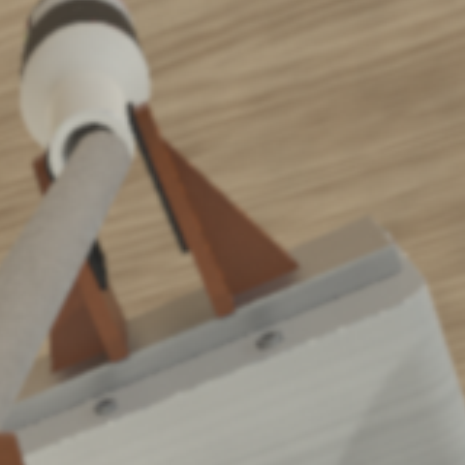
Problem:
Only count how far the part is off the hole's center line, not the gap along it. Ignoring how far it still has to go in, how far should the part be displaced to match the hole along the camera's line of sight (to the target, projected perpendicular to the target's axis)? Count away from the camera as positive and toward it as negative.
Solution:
+2.5 mm
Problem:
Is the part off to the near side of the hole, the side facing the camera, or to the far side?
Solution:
near
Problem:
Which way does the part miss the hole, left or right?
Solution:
right
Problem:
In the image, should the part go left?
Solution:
Yes
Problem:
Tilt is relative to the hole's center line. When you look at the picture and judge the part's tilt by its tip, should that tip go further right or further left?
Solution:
The tip should go further left.
